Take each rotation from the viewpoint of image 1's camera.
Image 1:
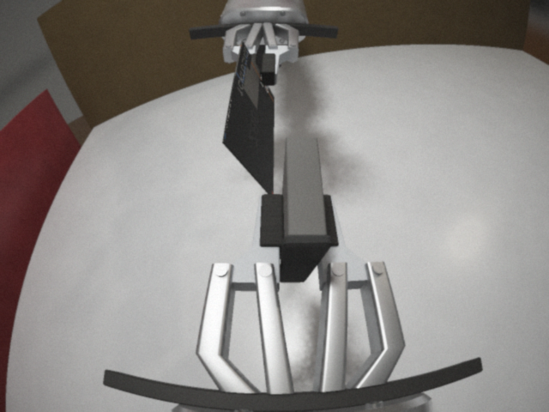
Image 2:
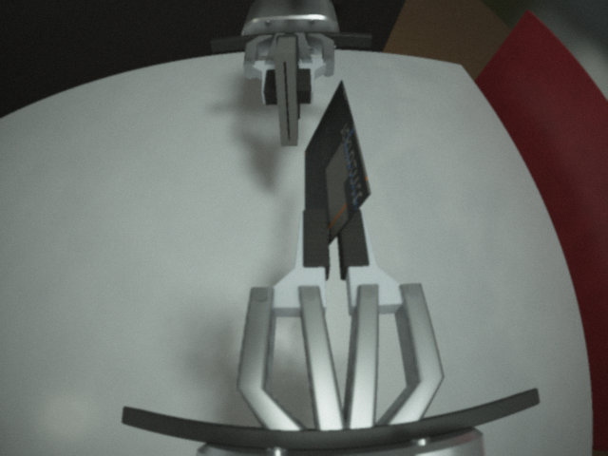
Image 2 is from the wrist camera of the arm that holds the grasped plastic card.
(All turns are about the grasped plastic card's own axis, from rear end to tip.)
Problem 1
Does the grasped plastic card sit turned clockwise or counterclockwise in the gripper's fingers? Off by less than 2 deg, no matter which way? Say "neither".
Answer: counterclockwise
